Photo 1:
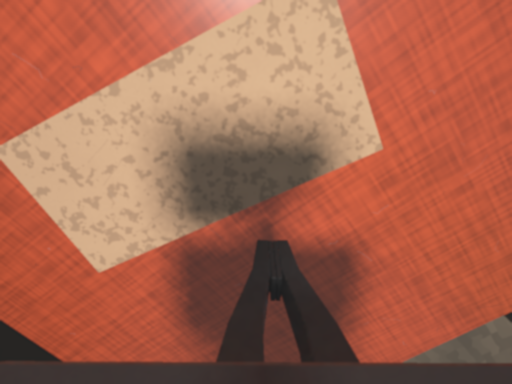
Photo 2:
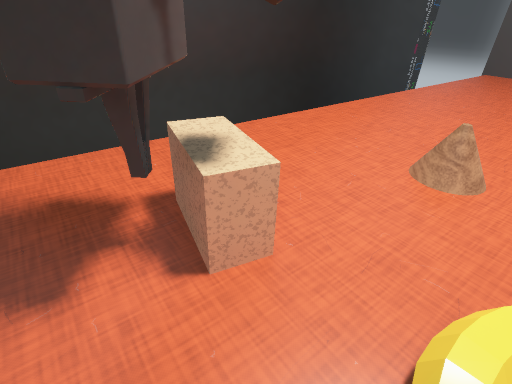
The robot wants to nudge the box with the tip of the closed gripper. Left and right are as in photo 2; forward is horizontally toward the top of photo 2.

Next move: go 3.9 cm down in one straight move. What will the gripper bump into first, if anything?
Nothing
